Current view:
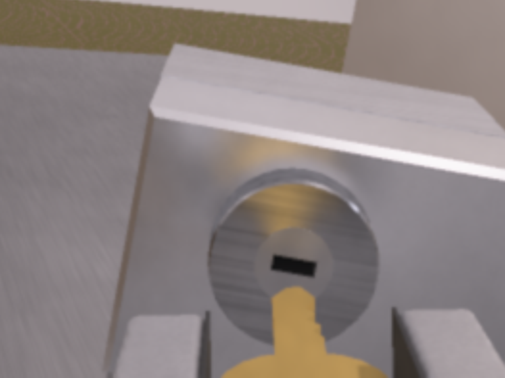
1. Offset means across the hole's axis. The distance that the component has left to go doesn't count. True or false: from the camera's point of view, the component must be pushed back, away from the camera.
False
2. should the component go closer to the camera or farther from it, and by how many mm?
closer to the camera, 1 mm
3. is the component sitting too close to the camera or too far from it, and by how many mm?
too far from the camera, 1 mm
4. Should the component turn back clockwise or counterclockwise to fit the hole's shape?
clockwise
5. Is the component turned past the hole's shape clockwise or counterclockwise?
counterclockwise
